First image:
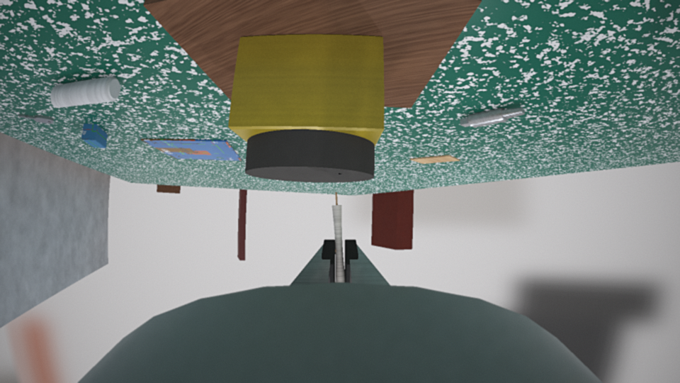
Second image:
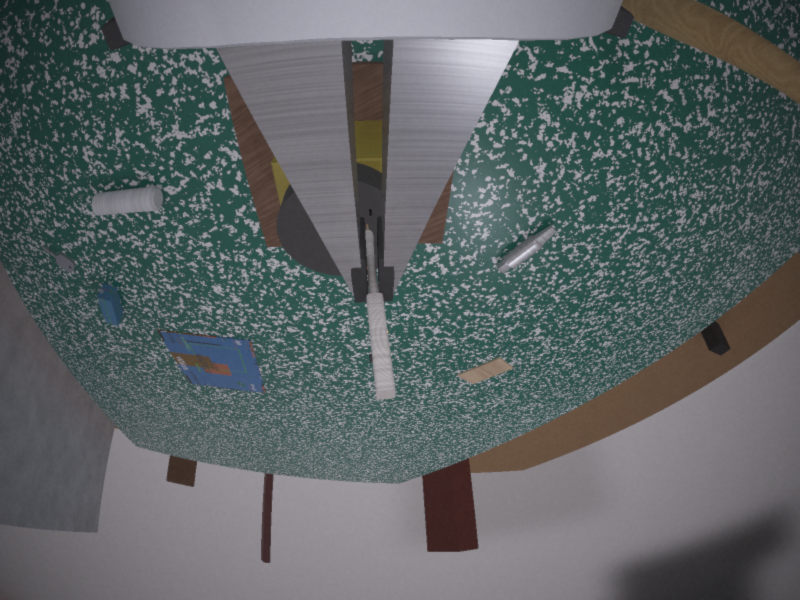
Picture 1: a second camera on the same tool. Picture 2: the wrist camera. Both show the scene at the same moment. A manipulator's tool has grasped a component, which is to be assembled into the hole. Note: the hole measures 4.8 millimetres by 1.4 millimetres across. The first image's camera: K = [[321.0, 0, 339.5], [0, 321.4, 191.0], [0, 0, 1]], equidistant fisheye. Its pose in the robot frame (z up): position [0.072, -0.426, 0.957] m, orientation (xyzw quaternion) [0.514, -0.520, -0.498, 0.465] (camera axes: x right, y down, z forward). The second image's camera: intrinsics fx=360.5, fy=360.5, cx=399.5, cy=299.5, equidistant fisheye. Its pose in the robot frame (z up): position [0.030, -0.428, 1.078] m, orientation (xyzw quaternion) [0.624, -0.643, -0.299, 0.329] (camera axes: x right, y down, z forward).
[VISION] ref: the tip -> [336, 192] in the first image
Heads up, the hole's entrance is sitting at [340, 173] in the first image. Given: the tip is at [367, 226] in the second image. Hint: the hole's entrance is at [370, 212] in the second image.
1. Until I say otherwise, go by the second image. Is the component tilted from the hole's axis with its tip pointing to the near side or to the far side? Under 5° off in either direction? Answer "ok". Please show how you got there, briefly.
Tip at [367, 226]
50 mm back along its center line: [376, 310]
If it were straight, that would be at [365, 312]
The difference has a component of 1.3 px to the near side
At about 1.51 px/mm, that's 1.3 / 1.51 = 0.9 mm
Its tail end leans asin(0.9 / 50) = 1° that way, so its tip points to the far side
So: ok

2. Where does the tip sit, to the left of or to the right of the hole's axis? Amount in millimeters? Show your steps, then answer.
Tip at [367, 226], hole at [370, 212]
Gap along the axis ≈ 8.9 mm
Pushed straight in, it lands at [367, 214]
Its miss has a component of 3.2 px left
Scale that way ≈ 2.02 px/mm
Offset = 3.2 / 2.02 = 1.6 mm
So: 1.6 mm left

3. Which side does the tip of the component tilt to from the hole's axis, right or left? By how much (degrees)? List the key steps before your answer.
Tip at [367, 226]
50 mm back along its center line: [376, 310]
If it were straight, that would be at [365, 312]
The difference has a component of 10.2 px right
At about 2.59 px/mm, that's 10.2 / 2.59 = 3.9 mm
Its tail end leans asin(3.9 / 50) = 4° that way, so its tip points left
So: 4° left

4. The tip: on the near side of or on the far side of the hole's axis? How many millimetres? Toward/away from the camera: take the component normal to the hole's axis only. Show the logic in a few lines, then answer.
The second image: tip at [367, 226], hole at [370, 212]
The first image: tip at [336, 192], hole at [340, 173]
Let g be the gap along the axis, d the offset away from the second image's camera, and s the offset to the right in the second image
s ≈ -1.6 mm
In the second image it looks 6.8 mm out along the axis: 0.63 g + 0.78 d + 0.01 s = 6.8
In the first image it looks 9.0 mm out along the axis: 0.99 g + 0.13 d = 9.0
Solving: g = 8.9 mm, d = 1.6 mm
So: 1.6 mm to the far side
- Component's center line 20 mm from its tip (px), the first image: [338, 233]
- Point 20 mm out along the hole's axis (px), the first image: [338, 215]
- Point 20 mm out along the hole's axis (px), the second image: [370, 239]
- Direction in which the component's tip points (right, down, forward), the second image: [-0.13, -0.78, 0.61]
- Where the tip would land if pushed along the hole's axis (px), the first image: [336, 174]
